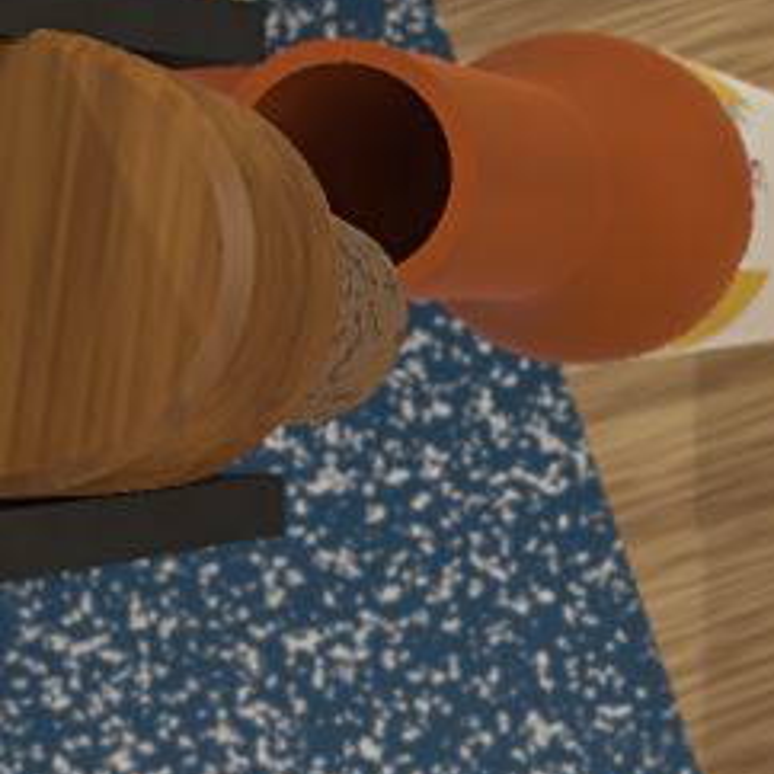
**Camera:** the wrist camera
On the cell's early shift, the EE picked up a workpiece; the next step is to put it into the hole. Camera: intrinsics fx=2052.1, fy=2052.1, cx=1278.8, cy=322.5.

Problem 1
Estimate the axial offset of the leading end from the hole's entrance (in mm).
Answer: 22.8
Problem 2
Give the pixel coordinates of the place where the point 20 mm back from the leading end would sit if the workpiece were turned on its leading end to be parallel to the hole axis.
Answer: (130,327)
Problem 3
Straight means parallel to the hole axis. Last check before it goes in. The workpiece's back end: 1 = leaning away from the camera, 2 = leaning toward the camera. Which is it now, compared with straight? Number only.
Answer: 2
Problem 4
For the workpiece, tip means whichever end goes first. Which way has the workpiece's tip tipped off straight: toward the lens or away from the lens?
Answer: Away from the lens, by 2°.
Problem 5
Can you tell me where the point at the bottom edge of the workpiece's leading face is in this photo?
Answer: (292,423)
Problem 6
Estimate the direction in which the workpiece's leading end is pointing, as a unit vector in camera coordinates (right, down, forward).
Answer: [-0.06, 0.08, 0.99]
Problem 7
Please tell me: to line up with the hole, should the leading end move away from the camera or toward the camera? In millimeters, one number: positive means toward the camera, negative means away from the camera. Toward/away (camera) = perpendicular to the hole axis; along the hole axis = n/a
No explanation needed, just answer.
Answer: -7.4
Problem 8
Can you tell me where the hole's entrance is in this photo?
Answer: (342,170)
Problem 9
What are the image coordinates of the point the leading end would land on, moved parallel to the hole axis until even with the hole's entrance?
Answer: (439,311)
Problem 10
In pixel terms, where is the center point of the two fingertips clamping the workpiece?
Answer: (188,272)
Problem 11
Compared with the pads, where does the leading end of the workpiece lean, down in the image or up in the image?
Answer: down
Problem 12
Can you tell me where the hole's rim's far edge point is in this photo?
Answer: (232,166)
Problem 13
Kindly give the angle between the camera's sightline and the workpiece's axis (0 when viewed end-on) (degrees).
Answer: 22
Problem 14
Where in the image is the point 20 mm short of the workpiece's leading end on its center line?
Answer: (145,287)
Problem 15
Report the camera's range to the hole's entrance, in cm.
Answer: 16.6 cm
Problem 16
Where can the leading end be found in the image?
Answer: (300,318)
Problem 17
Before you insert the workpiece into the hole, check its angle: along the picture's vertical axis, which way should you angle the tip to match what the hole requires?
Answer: Up
